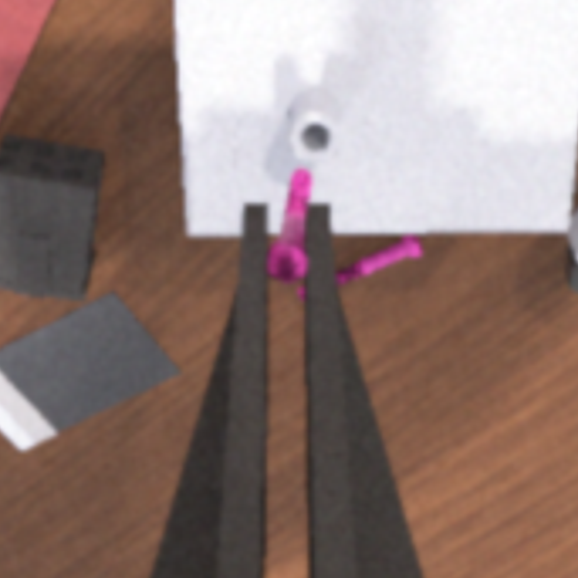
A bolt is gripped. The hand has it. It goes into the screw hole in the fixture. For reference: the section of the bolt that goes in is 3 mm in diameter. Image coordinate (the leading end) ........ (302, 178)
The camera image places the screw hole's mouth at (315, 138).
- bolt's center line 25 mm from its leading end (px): (287, 261)
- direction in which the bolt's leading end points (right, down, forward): [0.08, -0.42, 0.90]
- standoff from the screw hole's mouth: 8 mm
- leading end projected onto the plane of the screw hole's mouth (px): (301, 155)
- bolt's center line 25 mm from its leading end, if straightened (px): (304, 261)

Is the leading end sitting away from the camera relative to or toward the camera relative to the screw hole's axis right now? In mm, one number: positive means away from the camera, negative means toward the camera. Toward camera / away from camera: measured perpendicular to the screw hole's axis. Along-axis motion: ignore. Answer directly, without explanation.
2

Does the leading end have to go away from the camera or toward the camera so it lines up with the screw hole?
toward

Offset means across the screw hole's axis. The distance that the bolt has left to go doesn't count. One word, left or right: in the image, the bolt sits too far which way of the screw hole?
left

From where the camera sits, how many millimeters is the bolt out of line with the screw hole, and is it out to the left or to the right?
2 mm, to the left

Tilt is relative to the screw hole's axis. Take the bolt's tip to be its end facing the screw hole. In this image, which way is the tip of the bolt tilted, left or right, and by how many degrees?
Right, 5 degrees

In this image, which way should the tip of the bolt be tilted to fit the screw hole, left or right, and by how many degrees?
Left, 5 degrees
